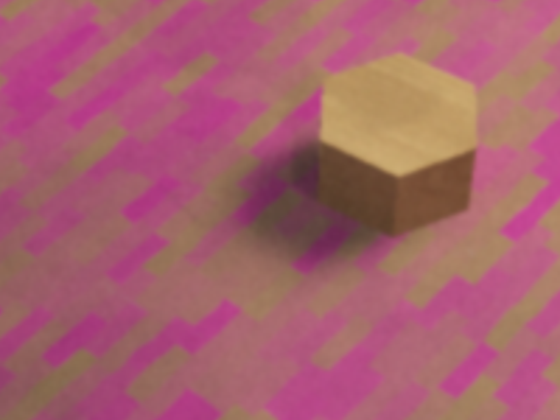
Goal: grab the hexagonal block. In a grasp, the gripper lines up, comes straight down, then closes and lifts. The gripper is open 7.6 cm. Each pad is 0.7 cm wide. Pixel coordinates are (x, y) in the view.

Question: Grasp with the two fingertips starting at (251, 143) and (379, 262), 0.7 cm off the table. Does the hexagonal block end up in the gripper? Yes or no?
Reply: No
